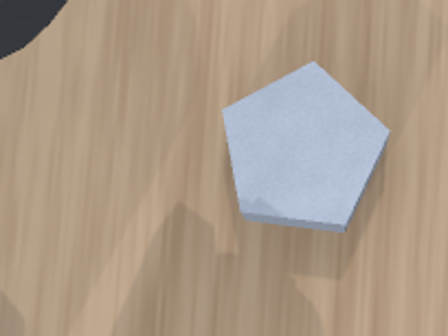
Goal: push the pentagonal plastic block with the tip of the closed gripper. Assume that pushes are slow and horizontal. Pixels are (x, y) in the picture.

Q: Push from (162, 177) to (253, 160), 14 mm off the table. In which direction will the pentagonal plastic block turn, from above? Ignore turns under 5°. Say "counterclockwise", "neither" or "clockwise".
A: neither
